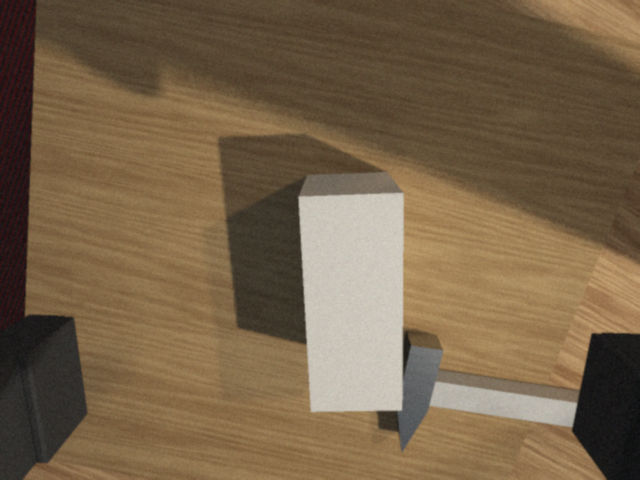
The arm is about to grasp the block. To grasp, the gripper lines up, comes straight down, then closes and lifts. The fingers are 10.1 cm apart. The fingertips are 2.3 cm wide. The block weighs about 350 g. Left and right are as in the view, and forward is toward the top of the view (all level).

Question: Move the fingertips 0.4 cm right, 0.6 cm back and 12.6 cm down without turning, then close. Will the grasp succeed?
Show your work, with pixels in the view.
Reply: Open fingertips: (233, 232) and (450, 237)
Their height above the table: 7.3 cm
Way in: clear.
Between the pads: nothing. They close 0.4 cm short of it.
Answer: No

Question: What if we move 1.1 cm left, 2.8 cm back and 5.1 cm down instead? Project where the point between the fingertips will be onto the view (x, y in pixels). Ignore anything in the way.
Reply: (296, 362)

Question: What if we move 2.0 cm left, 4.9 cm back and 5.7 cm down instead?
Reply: (272, 405)

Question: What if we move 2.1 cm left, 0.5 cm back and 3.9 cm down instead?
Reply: (257, 310)

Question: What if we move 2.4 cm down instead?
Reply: (329, 319)
